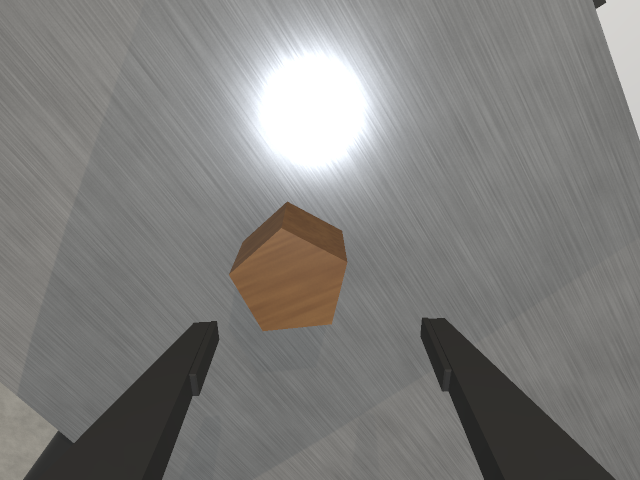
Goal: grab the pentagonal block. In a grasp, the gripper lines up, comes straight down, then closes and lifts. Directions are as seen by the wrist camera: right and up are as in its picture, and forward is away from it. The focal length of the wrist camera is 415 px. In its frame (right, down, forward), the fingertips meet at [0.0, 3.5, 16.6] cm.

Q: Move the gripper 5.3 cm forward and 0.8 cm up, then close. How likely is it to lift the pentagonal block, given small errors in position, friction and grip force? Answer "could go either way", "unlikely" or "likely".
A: could go either way

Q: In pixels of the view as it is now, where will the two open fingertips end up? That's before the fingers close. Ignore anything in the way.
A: [242, 293] and [395, 290]
